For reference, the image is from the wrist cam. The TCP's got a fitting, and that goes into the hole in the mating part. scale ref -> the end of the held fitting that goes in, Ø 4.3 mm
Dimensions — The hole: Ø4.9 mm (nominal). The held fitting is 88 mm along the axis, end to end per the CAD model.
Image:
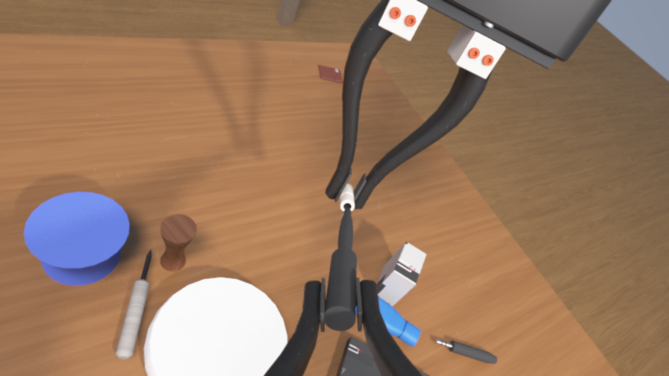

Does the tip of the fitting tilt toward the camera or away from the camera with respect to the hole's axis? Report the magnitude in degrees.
Away, 1°
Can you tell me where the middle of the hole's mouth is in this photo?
[347, 206]
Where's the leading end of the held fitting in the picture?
[347, 211]
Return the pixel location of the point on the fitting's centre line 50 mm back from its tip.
[343, 262]
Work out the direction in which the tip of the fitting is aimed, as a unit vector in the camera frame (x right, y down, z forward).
[0.06, -0.43, 0.90]
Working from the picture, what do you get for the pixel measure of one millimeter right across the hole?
1.7
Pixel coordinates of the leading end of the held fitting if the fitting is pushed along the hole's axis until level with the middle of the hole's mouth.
[347, 204]
